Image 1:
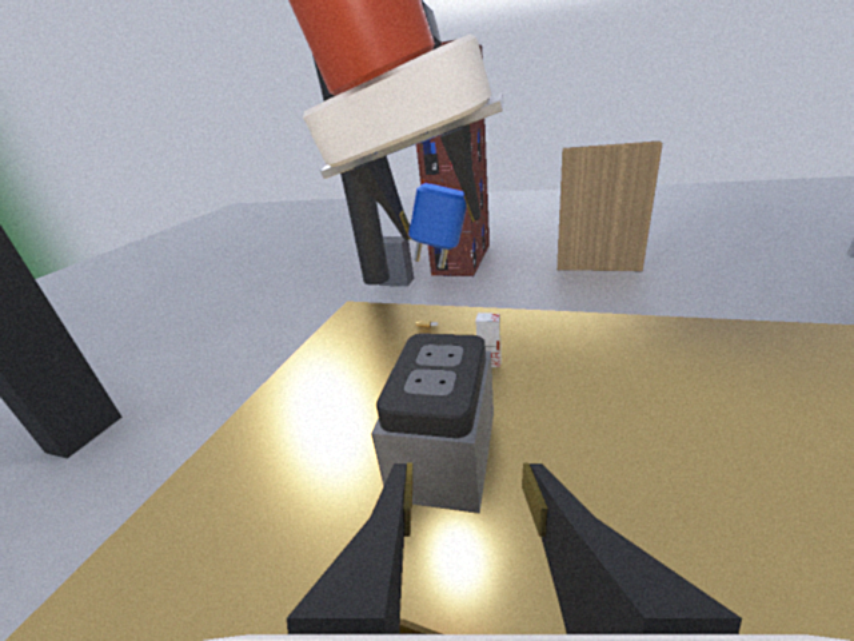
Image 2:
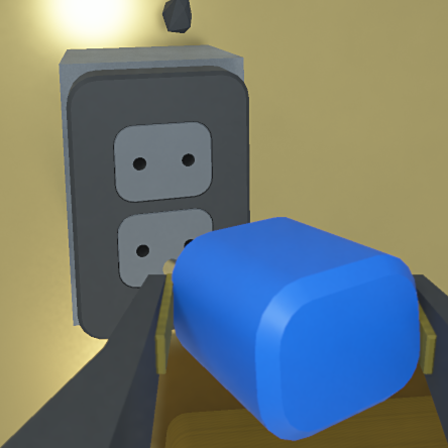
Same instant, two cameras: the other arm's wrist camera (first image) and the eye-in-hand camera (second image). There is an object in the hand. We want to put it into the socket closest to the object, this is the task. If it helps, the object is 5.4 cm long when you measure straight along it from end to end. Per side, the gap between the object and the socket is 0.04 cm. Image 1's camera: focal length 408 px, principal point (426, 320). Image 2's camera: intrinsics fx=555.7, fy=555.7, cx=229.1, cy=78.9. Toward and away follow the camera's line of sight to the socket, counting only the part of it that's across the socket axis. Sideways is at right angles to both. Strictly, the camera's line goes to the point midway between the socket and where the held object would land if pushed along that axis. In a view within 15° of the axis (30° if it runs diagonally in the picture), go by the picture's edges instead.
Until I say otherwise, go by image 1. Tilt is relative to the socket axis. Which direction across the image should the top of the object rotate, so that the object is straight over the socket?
Left
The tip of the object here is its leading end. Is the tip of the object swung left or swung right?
It's swung left.
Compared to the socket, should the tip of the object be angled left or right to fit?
Right.
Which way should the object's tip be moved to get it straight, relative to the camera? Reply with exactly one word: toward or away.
away
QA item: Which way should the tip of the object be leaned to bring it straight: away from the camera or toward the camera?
The tip should be leaned 2° away from the camera.
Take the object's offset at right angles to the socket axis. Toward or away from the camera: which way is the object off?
Toward the camera
